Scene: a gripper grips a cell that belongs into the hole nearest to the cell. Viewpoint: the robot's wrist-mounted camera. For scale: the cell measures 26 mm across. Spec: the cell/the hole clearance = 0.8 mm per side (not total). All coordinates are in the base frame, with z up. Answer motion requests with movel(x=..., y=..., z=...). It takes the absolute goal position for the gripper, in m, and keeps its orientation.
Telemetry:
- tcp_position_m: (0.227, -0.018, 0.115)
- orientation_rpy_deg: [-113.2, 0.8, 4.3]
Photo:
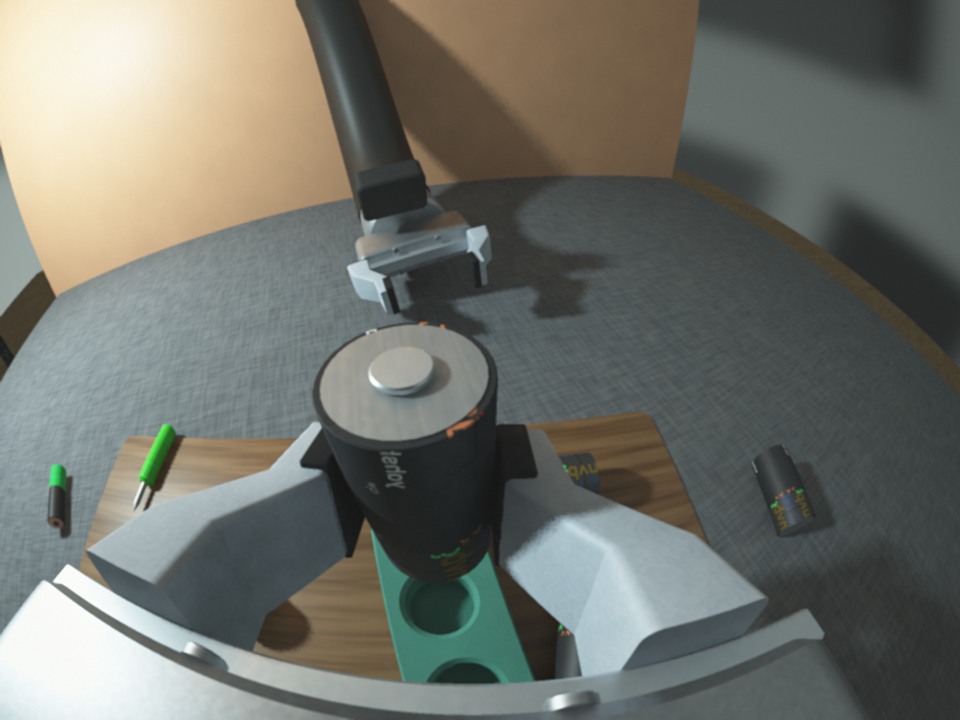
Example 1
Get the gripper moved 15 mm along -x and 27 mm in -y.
movel(x=0.212, y=-0.045, z=0.115)
